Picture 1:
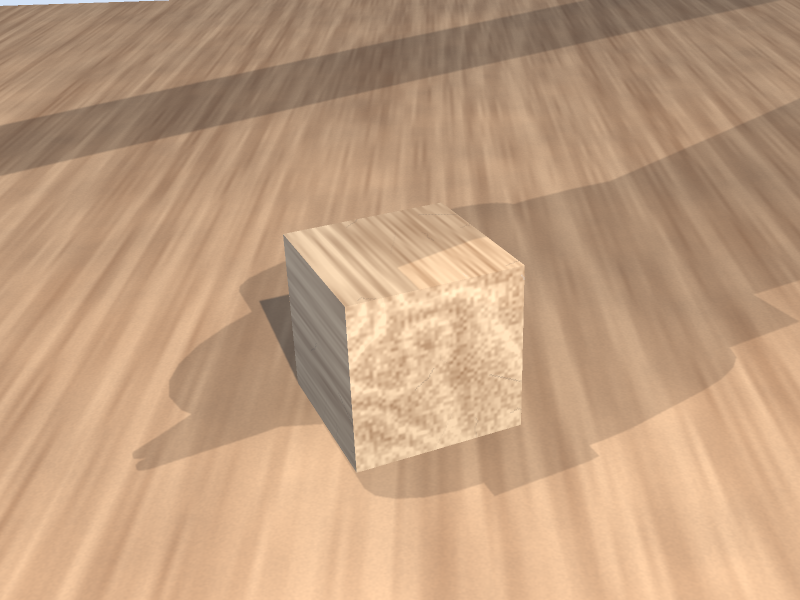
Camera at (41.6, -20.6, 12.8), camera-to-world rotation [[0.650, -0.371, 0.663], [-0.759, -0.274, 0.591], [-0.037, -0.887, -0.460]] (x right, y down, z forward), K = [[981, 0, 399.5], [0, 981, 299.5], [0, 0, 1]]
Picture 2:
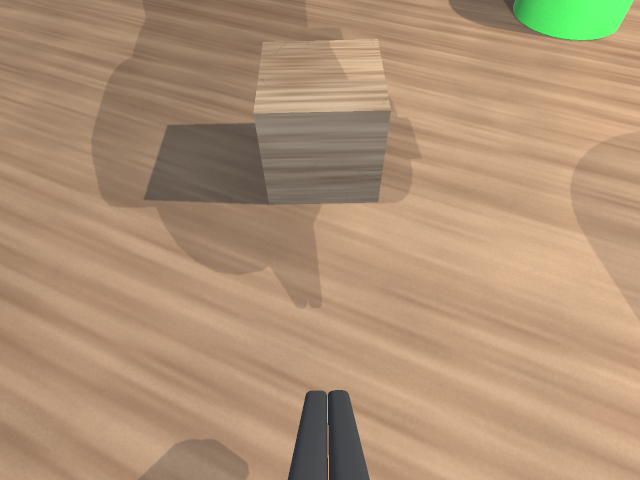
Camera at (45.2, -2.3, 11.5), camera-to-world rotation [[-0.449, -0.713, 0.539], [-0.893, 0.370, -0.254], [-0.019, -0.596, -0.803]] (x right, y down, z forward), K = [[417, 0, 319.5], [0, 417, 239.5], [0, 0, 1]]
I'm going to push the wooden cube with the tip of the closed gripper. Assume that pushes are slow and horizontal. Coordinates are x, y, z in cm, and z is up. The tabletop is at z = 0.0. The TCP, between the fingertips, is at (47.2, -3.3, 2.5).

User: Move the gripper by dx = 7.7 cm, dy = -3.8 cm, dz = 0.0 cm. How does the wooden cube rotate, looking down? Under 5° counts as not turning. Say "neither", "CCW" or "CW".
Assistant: neither

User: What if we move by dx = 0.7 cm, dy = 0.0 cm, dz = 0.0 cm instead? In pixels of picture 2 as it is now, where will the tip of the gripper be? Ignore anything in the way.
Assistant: (312, 382)

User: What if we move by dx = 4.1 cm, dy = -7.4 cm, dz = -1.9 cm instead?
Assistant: (466, 210)
